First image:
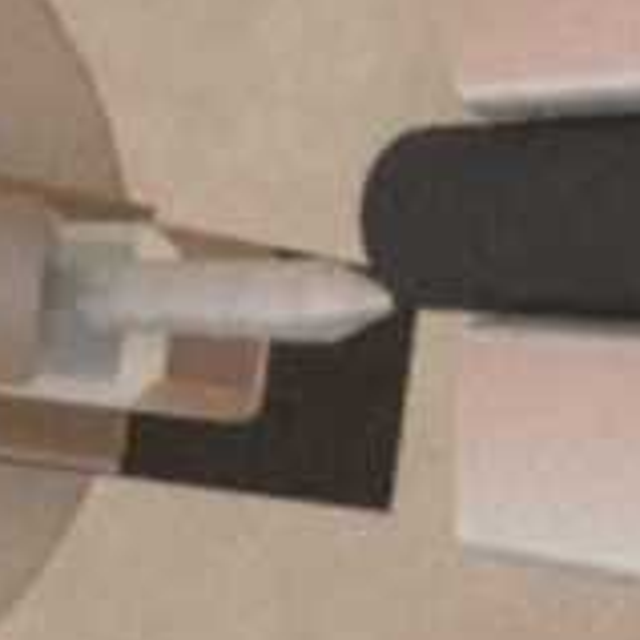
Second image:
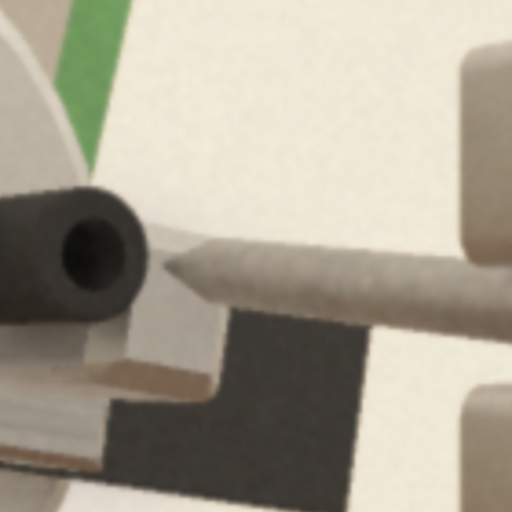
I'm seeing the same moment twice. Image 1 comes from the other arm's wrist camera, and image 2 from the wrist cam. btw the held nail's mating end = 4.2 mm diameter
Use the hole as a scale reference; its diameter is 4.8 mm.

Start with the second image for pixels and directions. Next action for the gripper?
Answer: Swing the held nail's tail end 5° toward the top of the picture, pivoting on its tip. Shift the held nail 1.0 mm toward the top of the picture and 3.9 mm toward the viewer. Then guide it straight in.
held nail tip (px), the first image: (395, 301)
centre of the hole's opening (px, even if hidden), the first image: (427, 218)
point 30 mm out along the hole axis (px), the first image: (99, 220)
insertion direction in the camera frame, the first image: [0.53, 0.00, -0.85]
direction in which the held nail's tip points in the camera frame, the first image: [0.45, -0.02, -0.89]
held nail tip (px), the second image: (166, 265)
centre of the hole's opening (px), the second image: (93, 254)
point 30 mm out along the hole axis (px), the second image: (384, 234)
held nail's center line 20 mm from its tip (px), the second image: (356, 286)
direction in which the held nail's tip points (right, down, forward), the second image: [-0.53, -0.08, 0.84]
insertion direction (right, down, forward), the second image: [-0.54, 0.01, 0.84]
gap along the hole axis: 2.5 mm
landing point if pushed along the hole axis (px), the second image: (146, 266)
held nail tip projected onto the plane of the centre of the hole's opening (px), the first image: (428, 302)
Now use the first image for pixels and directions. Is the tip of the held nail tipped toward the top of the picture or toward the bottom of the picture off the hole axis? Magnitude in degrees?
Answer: 1° up
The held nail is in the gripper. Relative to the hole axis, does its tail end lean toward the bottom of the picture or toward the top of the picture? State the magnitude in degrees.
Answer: 1° down
